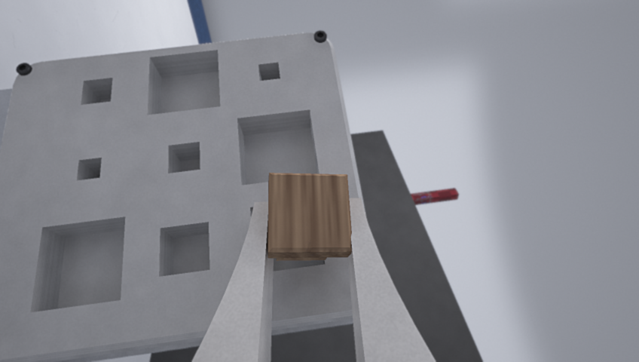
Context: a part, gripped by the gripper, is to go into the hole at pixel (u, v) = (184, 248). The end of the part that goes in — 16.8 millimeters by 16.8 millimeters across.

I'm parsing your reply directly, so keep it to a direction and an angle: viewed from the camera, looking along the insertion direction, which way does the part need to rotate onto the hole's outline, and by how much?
counterclockwise 5°
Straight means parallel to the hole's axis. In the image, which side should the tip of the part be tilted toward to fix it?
Right
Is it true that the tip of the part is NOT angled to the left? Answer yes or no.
no
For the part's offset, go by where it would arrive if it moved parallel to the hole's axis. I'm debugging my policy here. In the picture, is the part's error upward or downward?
Upward
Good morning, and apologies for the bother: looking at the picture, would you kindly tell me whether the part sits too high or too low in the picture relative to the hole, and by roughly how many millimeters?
Too high, by 3 mm
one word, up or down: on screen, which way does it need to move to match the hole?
down
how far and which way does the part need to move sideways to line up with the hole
41 mm left
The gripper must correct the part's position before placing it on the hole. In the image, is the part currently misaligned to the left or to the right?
To the right
